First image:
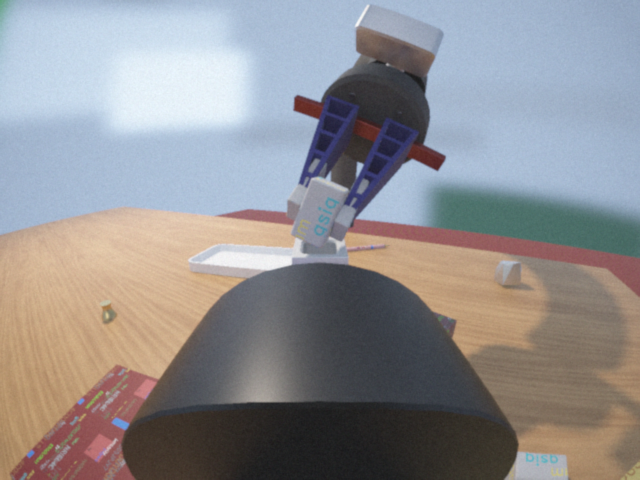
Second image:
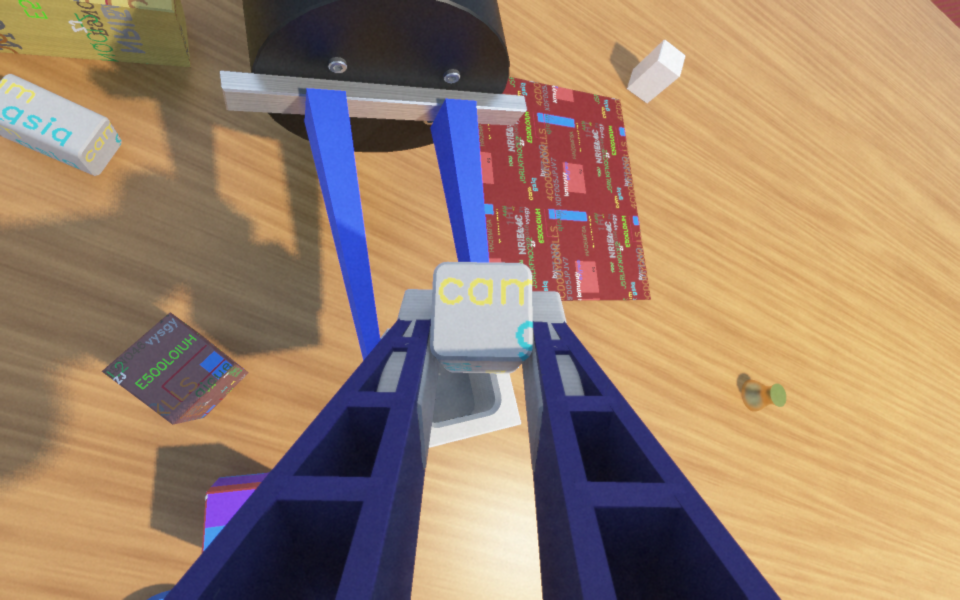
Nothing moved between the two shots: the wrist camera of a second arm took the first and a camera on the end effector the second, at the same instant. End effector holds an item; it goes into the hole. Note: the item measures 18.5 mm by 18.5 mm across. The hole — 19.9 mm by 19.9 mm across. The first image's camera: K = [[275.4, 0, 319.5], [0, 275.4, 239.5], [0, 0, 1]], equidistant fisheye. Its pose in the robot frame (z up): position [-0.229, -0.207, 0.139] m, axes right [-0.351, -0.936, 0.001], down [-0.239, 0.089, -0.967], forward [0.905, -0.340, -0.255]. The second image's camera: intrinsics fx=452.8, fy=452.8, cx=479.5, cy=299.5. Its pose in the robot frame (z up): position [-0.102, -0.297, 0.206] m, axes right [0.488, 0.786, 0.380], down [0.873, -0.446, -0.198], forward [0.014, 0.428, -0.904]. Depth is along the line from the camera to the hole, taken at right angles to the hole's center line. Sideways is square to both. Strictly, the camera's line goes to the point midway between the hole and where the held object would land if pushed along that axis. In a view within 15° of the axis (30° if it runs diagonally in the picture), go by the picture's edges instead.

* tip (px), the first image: (309,237)
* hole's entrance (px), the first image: (320,246)
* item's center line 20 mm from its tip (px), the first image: (323,203)
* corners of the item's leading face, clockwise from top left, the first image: (290,234), (299,227), (326,240), (320,248)
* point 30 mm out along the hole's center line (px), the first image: (320,195)
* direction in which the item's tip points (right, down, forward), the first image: [-0.37, 0.87, 0.32]
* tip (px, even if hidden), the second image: (481,335)
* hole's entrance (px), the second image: (456,377)
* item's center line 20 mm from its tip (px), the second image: (481,321)
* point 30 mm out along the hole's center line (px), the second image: (504,355)
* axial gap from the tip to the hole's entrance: 8 mm
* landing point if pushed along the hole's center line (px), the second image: (469,342)
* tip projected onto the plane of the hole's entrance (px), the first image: (309,252)

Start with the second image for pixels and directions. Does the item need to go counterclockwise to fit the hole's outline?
Yes

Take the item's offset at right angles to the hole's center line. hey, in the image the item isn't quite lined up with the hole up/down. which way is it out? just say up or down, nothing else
up

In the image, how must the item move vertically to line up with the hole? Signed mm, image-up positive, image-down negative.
-6 mm

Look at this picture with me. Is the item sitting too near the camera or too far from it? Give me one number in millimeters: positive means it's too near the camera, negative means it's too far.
-8 mm

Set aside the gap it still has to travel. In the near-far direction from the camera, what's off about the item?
It's too far from the camera.

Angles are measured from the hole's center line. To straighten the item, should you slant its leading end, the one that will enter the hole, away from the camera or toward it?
toward

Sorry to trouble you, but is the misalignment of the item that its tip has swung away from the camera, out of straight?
Yes
